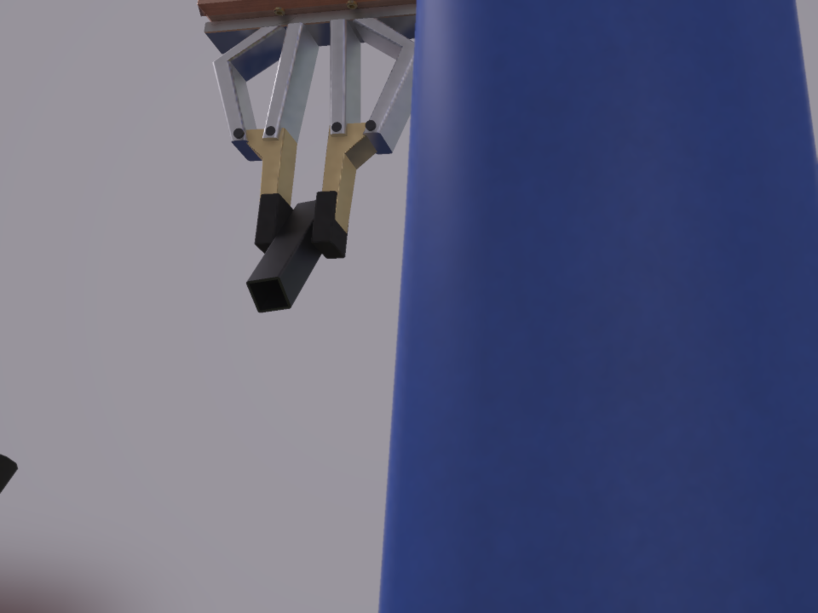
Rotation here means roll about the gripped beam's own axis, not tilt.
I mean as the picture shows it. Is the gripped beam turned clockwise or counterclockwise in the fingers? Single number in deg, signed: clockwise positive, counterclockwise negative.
-8
